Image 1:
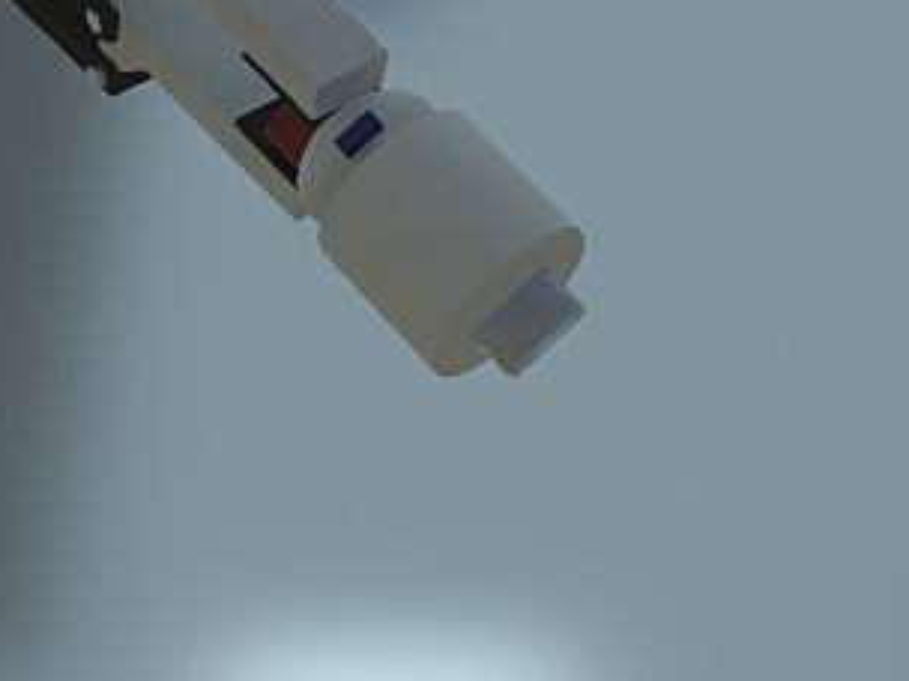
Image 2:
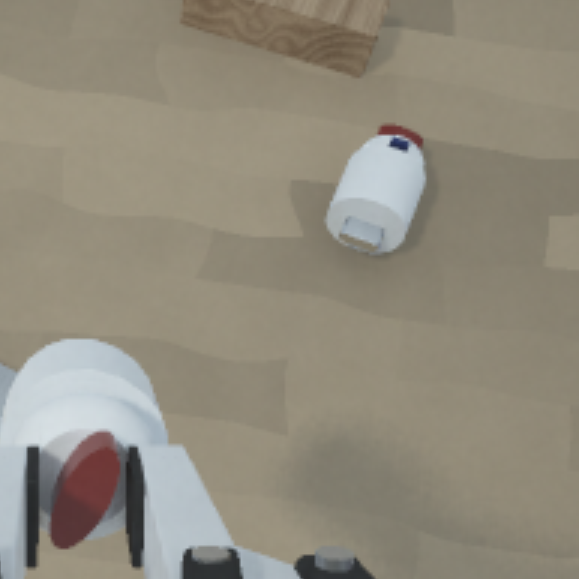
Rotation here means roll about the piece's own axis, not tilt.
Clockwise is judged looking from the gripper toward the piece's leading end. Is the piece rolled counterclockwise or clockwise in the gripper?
clockwise
